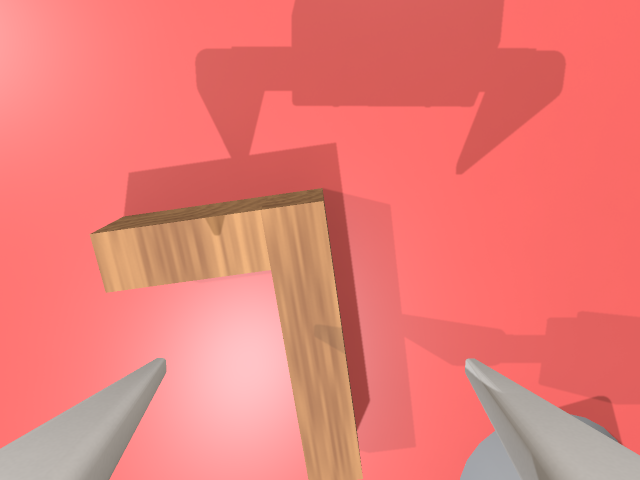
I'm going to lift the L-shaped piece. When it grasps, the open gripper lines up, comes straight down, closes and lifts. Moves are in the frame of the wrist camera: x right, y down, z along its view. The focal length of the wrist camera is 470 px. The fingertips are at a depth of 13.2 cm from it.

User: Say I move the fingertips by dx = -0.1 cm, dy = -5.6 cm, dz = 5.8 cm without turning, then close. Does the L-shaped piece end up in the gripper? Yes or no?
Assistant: No

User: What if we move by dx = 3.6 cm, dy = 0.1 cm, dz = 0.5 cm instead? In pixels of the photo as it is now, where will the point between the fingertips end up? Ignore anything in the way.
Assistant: (440, 363)

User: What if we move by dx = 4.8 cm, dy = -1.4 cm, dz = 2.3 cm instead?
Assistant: (461, 303)
